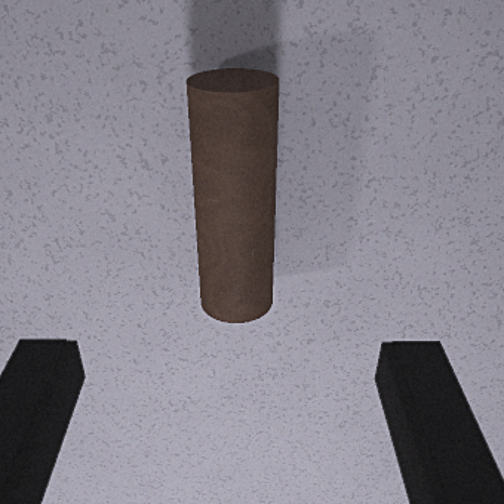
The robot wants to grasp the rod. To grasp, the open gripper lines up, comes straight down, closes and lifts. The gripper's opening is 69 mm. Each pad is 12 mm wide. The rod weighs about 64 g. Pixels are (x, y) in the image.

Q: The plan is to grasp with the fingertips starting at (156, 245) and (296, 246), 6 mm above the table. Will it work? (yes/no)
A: yes
